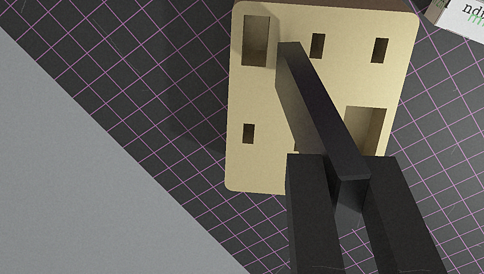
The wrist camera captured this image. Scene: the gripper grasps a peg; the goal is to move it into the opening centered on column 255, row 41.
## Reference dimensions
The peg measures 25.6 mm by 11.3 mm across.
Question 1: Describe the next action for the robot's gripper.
Tilt the peg's back end 10° to the left and 6° toward the viewer, pivoting on its leading end. Turn it 3° clockwise, as seen from its back end. Move the peg 16.5 mm to the left and 9.3 mm toward the viewer. Then slide it straight in.
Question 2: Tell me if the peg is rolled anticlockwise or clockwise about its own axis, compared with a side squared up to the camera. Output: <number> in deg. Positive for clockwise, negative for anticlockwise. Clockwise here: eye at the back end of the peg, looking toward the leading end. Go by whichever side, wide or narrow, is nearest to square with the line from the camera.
25
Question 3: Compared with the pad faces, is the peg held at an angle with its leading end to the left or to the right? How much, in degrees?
9° left
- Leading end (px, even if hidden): (286, 63)
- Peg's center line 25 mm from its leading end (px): (297, 87)
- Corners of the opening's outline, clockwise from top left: (243, 14), (270, 16), (265, 67), (241, 65)
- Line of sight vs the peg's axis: 30°
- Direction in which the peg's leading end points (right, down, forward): [-0.12, -0.59, 0.80]
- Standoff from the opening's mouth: 8.4 mm
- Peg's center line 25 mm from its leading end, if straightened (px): (287, 83)
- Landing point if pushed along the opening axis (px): (285, 58)
